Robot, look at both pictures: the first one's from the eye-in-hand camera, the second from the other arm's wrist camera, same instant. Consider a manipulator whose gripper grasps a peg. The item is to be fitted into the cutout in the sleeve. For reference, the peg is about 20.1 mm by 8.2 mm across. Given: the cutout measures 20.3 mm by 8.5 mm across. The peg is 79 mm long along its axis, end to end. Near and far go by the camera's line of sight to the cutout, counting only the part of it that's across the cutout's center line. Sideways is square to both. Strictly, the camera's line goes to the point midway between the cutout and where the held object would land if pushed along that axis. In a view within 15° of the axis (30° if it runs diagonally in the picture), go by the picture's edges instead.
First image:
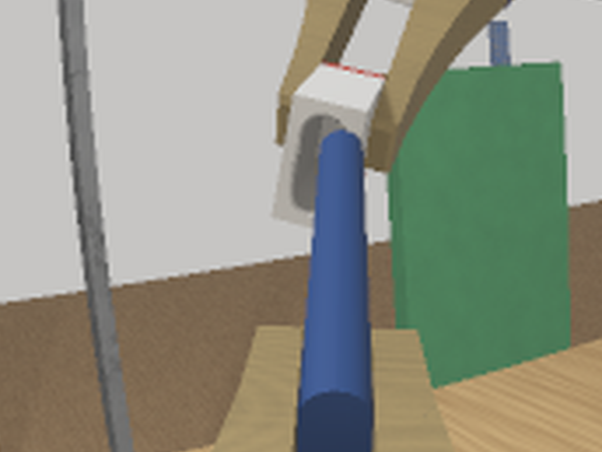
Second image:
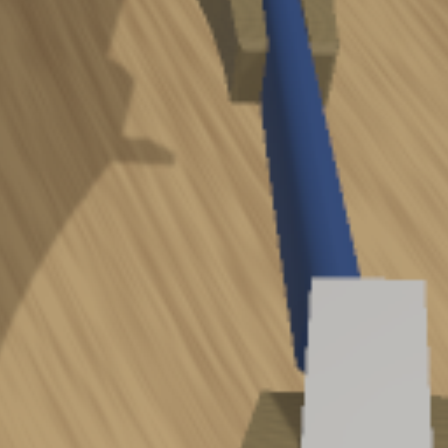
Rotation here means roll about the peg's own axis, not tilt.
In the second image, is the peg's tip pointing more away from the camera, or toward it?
toward
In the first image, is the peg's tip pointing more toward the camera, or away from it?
away
